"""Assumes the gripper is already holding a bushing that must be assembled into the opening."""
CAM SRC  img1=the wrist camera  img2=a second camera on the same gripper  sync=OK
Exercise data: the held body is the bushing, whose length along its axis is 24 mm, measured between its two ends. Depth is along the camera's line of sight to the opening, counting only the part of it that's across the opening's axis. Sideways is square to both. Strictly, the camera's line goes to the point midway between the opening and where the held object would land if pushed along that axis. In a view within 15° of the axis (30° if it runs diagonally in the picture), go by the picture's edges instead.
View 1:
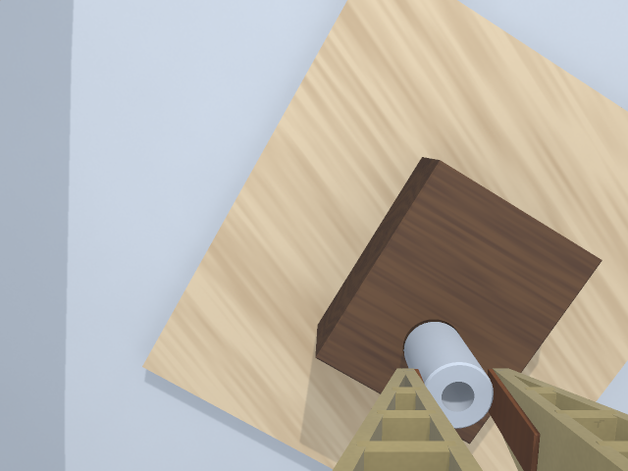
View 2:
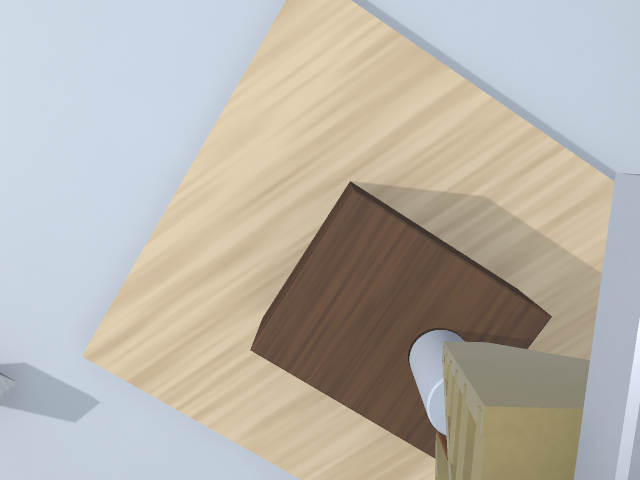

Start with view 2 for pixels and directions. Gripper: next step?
It's lined up and straight, so slide it straight in.
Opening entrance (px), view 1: (432, 347)
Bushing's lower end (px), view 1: (433, 349)
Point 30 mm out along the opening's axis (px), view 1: (462, 406)
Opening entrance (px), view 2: (438, 356)
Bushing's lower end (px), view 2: (439, 358)
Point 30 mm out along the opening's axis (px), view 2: (468, 418)
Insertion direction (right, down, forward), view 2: [0.00, -0.21, 0.98]
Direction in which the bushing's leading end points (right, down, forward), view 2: [0.00, -0.20, 0.98]
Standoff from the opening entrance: 1 mm
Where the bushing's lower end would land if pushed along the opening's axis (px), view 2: (438, 356)
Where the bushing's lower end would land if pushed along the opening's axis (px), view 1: (432, 347)
